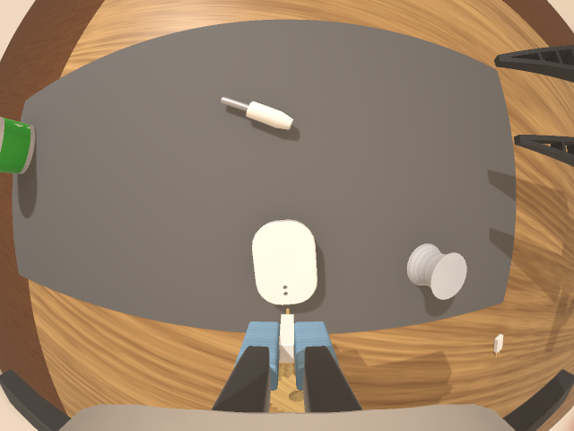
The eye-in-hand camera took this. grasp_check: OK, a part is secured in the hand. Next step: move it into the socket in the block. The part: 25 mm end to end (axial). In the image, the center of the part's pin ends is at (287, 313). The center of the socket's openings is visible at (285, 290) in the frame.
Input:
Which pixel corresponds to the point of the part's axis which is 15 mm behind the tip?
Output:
(287, 335)

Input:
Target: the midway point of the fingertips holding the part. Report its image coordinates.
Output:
(287, 332)

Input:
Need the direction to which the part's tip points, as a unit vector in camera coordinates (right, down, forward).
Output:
[0.02, -0.11, 0.99]

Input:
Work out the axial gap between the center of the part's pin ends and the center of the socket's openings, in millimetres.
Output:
26.7

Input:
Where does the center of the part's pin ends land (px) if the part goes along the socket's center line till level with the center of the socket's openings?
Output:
(288, 289)

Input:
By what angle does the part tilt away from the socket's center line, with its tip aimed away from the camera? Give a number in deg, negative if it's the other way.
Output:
-3.4

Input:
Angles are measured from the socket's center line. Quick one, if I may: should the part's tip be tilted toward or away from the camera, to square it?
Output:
Away

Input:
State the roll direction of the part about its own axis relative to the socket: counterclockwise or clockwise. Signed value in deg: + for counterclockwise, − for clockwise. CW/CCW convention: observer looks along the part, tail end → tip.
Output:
-4.6
